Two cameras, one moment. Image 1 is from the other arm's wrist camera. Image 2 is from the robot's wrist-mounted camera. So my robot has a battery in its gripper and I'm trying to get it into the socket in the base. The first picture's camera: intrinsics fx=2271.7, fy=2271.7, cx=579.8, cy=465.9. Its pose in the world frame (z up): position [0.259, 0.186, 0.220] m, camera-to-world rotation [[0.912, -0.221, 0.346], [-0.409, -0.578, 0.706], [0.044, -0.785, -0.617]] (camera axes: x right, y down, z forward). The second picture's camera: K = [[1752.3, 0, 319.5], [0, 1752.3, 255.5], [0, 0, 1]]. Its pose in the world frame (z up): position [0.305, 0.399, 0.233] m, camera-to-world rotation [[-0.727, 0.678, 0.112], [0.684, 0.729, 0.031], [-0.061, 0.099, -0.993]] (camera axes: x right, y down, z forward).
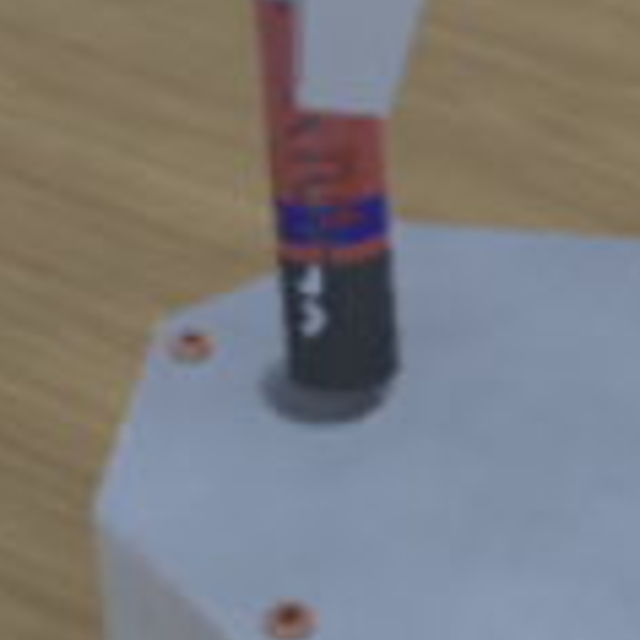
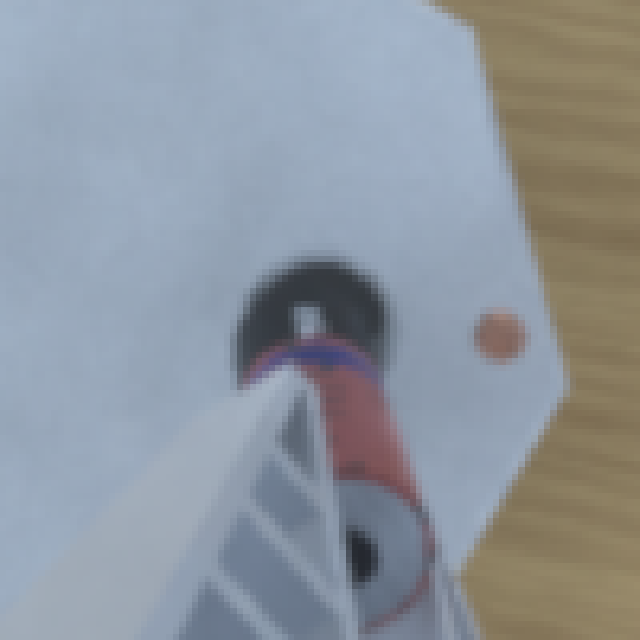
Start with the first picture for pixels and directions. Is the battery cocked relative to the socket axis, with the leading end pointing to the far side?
no
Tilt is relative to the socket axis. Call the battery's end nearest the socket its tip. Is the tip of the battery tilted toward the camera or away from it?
toward
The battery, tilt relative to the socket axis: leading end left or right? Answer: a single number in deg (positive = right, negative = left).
3
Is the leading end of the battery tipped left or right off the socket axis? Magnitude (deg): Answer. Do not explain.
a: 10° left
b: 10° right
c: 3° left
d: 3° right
d
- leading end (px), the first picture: (344, 373)
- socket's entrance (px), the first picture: (325, 386)
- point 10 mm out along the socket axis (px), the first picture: (323, 321)
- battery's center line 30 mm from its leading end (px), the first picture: (325, 146)
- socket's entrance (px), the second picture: (320, 330)
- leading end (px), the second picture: (299, 345)
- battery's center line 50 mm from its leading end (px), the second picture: (346, 555)
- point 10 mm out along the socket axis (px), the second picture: (314, 344)
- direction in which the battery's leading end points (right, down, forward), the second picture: [-0.08, -0.28, 0.96]
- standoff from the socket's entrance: 1.7 mm
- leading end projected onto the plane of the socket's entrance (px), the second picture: (301, 343)
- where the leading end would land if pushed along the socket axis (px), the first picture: (344, 383)
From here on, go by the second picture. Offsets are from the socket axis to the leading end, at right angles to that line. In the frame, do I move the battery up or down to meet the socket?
up
